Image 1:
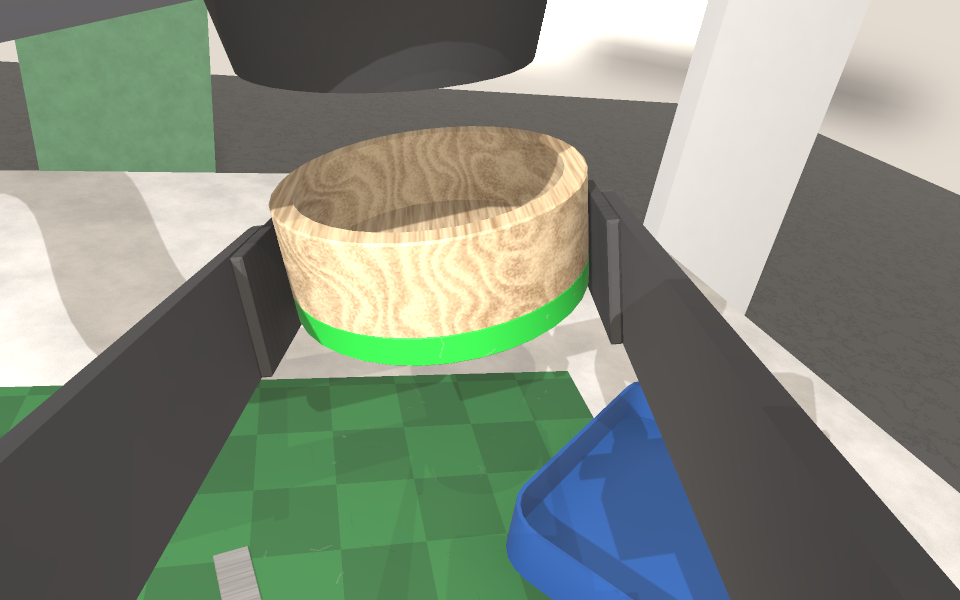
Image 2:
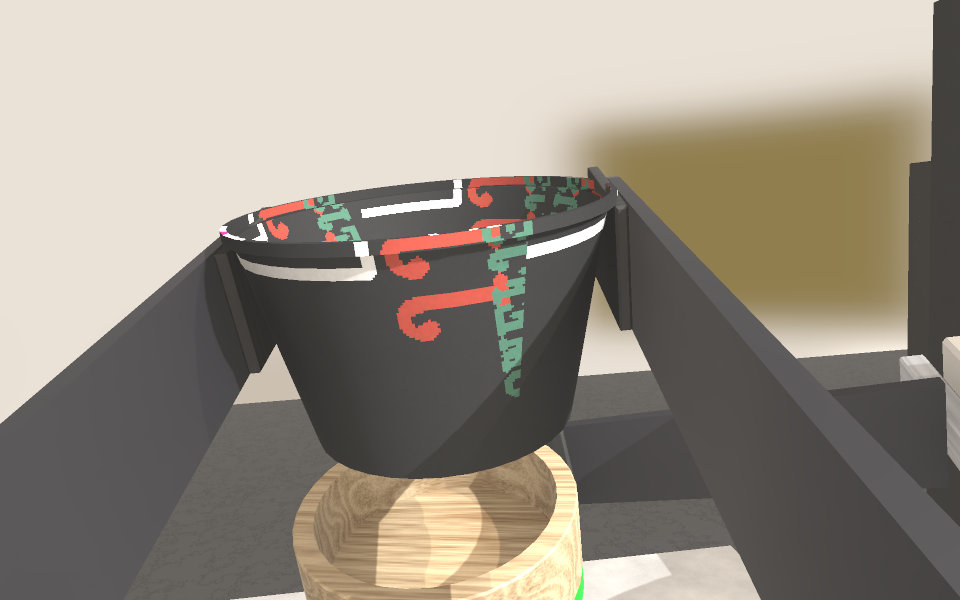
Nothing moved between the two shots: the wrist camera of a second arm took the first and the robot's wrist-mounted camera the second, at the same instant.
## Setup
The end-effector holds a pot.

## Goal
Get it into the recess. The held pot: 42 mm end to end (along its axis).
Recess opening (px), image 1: (428,173)
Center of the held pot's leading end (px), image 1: (387,56)
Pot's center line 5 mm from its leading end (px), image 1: (384,25)
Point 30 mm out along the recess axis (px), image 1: (405,10)
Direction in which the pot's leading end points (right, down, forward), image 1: [0.02, 0.86, 0.51]
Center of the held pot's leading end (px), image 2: (446,411)
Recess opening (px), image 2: (435,497)
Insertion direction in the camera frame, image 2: [0.11, 0.94, 0.33]
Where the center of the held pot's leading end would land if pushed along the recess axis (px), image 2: (460,509)
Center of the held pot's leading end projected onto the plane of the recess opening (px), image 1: (408,187)
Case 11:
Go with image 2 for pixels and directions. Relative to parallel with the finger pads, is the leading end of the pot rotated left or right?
Left
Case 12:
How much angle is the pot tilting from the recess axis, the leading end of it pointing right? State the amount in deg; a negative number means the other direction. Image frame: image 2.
-1
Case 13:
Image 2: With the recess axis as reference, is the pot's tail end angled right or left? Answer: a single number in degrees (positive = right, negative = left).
1
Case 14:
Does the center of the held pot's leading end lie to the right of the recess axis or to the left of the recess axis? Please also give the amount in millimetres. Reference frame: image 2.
Right, 4.8 mm
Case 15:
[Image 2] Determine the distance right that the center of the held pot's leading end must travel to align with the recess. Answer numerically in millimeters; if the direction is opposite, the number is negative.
-4.8
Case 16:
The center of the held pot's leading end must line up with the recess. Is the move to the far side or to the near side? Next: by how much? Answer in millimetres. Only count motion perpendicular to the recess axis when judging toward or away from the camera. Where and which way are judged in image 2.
Far side, 5.6 mm
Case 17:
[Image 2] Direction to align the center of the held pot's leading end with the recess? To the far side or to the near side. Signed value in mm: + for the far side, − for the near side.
5.6
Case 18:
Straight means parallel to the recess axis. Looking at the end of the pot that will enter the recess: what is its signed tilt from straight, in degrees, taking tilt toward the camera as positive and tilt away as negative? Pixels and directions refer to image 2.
4°
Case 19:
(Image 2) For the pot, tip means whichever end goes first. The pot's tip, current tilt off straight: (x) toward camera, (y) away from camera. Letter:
x
